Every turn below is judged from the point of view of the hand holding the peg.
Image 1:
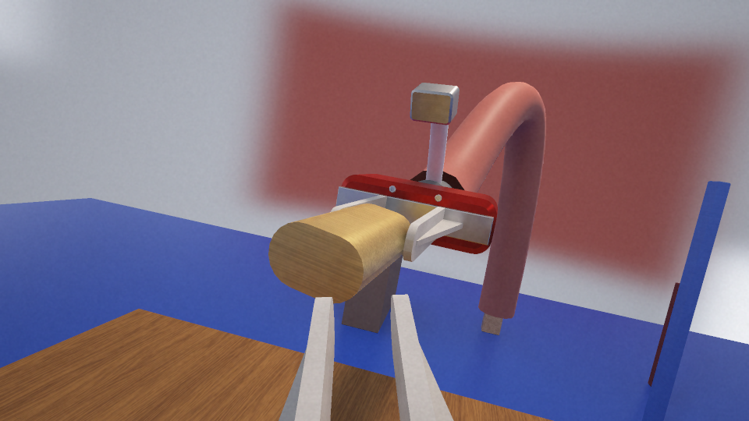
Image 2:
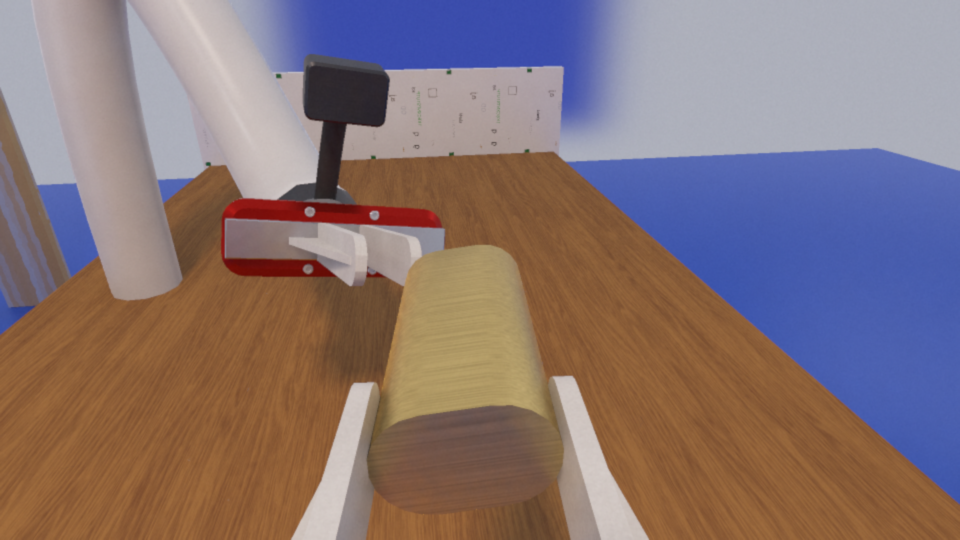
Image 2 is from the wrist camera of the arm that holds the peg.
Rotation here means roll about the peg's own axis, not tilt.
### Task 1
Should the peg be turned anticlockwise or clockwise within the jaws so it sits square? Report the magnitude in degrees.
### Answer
clockwise, 7.8 degrees
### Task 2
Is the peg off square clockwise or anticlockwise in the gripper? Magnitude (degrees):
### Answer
anticlockwise, 7.8 degrees
